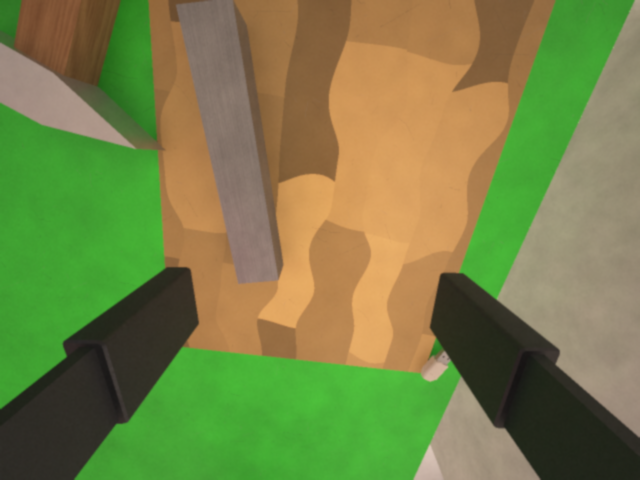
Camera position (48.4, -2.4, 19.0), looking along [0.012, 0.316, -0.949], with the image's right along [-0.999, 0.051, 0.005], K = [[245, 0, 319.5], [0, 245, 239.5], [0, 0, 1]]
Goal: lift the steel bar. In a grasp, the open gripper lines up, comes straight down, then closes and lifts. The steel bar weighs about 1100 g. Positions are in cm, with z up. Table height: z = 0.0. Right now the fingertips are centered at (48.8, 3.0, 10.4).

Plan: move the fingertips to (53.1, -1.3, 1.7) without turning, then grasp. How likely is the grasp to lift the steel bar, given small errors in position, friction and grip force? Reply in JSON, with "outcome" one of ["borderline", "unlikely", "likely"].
{"outcome": "borderline"}

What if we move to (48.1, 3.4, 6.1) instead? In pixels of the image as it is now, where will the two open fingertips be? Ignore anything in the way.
(245, 263) and (412, 267)

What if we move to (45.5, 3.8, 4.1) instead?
(294, 254) and (441, 257)

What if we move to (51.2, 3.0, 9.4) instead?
(152, 287) and (370, 292)

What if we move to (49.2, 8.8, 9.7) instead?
(218, 392) and (409, 395)

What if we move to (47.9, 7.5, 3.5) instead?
(266, 299) and (398, 302)

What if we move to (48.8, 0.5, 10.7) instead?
(177, 240) and (444, 246)

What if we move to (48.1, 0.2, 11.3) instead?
(184, 238) and (475, 244)

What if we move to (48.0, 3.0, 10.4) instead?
(216, 296) and (454, 300)
